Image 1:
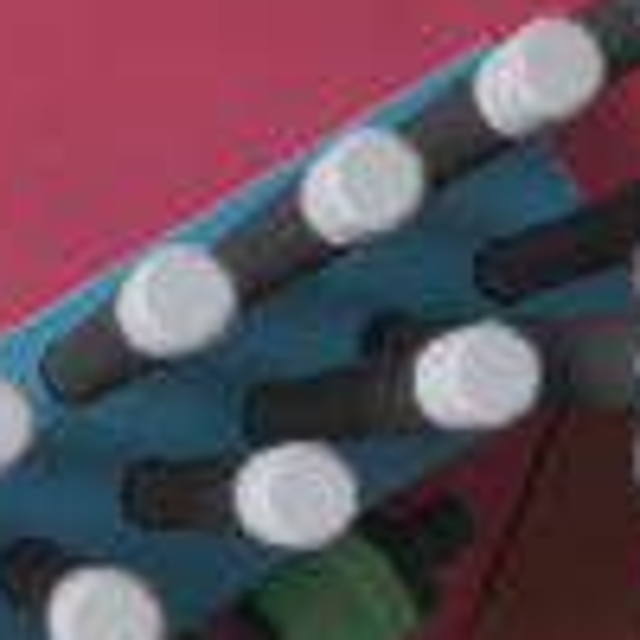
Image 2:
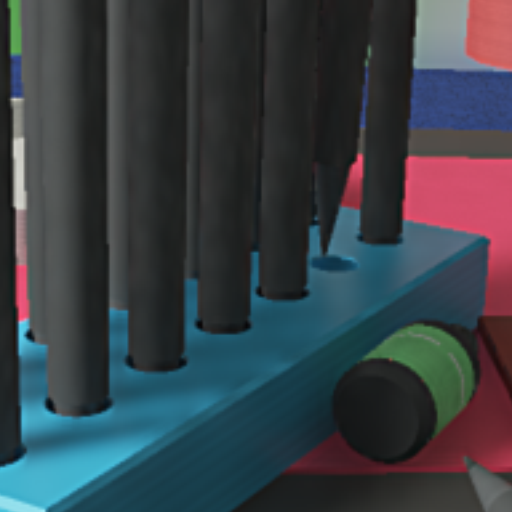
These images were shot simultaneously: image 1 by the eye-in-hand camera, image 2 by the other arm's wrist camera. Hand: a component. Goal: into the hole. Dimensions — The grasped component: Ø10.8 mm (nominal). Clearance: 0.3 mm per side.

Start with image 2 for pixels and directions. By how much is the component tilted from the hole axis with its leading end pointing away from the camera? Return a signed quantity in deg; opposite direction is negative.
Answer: 4.3
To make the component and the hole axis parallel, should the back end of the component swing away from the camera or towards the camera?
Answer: away
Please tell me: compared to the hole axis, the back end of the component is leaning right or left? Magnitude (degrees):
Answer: 2.6 deg right
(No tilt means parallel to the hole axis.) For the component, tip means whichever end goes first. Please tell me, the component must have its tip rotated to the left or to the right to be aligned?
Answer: To the right.
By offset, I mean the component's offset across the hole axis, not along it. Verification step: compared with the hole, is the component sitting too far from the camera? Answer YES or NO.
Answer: NO
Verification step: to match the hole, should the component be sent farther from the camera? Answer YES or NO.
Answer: YES
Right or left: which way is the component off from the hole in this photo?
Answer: It's off to the left.
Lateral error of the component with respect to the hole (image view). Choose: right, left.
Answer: Left
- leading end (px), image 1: [375, 352]
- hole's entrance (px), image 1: [393, 343]
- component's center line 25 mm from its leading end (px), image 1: [419, 353]
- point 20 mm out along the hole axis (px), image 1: [428, 332]
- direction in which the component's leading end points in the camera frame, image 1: [-0.24, -0.07, 0.97]
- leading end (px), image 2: [323, 255]
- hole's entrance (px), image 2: [334, 263]
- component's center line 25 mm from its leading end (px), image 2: [333, 153]
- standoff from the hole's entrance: 3 mm
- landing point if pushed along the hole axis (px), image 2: [323, 267]
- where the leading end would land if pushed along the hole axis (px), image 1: [370, 354]
